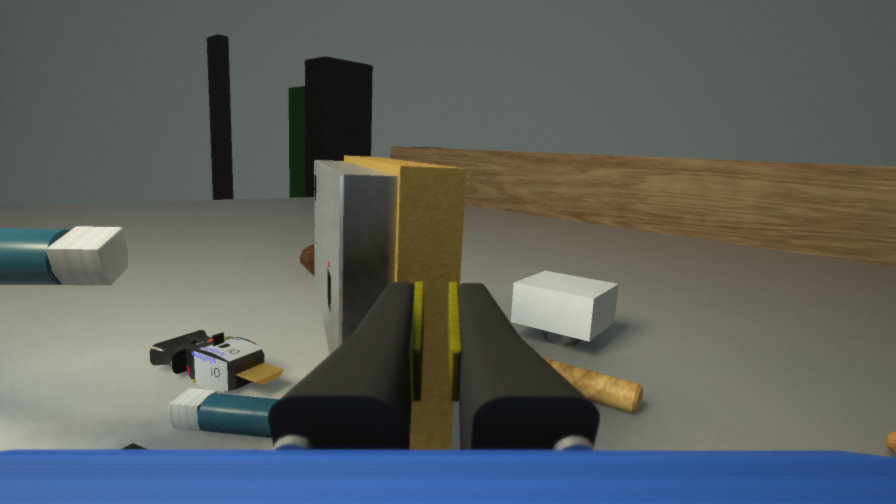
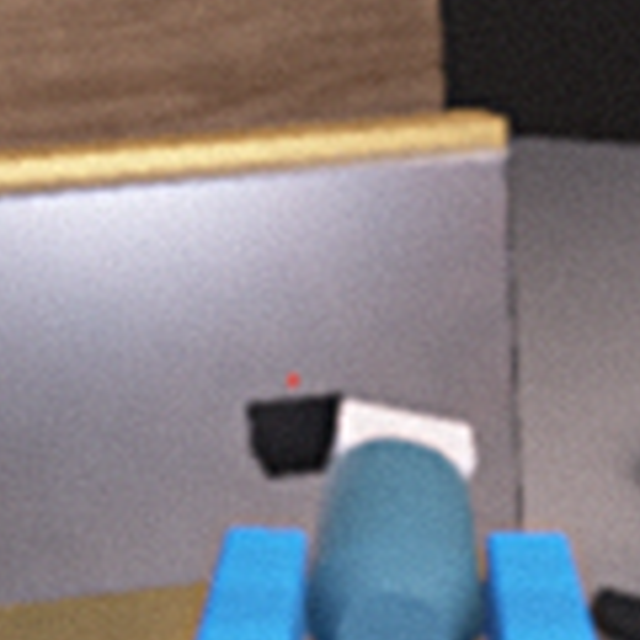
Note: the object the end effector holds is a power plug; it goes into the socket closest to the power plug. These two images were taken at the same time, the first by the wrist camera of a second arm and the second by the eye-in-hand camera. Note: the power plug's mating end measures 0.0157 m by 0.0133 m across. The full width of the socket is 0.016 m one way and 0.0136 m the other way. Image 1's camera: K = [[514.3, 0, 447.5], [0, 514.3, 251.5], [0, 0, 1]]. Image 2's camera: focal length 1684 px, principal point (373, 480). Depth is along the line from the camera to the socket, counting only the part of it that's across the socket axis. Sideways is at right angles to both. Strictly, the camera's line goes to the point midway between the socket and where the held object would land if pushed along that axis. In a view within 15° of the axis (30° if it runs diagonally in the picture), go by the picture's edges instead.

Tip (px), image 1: (115, 257)
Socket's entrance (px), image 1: (329, 290)
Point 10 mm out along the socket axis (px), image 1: (300, 291)
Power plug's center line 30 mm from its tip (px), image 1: (8, 256)
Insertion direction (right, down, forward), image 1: [0.96, -0.01, 0.30]
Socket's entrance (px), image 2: (297, 436)
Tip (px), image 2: (395, 463)
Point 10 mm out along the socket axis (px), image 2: (305, 454)
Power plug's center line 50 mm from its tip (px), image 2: (394, 622)
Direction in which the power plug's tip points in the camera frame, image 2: [0.01, -0.32, 0.95]
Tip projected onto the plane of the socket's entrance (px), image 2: (324, 350)
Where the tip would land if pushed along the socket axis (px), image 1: (330, 255)
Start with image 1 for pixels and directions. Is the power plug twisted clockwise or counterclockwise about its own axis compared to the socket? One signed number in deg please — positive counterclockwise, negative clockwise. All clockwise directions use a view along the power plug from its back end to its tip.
-15
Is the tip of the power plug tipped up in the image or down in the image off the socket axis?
Down
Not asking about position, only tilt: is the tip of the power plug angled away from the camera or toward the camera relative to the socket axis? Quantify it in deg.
Toward, 10°
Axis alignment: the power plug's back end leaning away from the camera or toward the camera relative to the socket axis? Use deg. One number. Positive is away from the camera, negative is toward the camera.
10
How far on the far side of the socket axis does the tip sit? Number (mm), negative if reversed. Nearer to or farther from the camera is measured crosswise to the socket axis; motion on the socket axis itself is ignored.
-8.6
